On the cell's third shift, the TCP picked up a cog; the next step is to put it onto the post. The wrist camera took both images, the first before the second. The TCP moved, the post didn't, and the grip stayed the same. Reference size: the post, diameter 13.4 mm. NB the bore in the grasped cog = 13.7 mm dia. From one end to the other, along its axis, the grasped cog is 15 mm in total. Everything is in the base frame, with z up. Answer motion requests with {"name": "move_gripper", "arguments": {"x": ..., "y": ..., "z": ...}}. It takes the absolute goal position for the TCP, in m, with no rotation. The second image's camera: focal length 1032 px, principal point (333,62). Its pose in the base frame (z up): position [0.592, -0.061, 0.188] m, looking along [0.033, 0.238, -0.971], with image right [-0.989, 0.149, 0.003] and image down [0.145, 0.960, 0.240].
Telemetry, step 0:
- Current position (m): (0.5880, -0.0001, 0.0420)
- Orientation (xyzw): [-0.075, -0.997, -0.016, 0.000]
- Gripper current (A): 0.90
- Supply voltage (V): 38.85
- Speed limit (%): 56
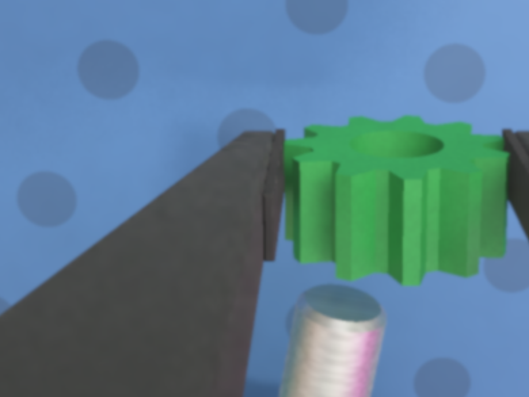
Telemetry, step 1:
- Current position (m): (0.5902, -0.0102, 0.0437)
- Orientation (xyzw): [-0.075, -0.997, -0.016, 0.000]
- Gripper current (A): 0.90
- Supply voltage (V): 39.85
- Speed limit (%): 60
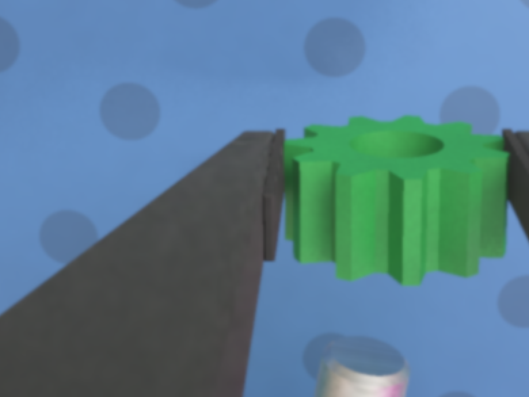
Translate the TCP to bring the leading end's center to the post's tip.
{"name": "move_gripper", "arguments": {"x": 0.5968, "y": 0.0075, "z": 0.0442}}
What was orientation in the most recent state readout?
[-0.075, -0.997, -0.016, 0.000]
